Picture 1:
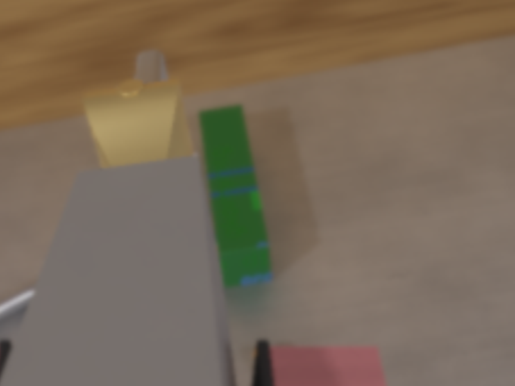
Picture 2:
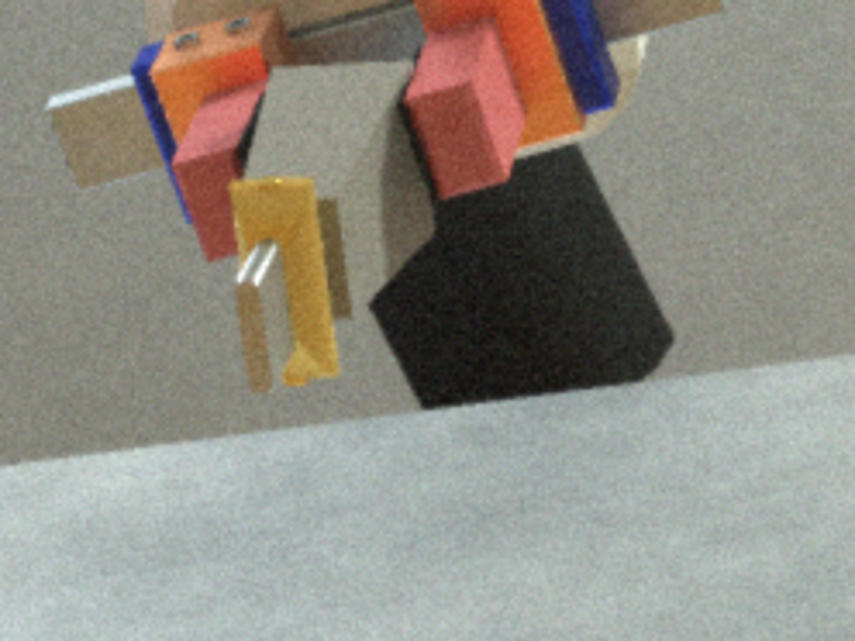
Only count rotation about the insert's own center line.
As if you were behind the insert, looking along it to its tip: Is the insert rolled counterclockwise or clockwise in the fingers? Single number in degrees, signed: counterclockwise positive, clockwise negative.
12
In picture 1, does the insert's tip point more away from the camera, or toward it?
away
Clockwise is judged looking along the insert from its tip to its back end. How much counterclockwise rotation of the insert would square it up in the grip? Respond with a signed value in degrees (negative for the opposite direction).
12
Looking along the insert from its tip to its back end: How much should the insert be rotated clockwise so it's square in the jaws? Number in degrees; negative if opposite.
-12
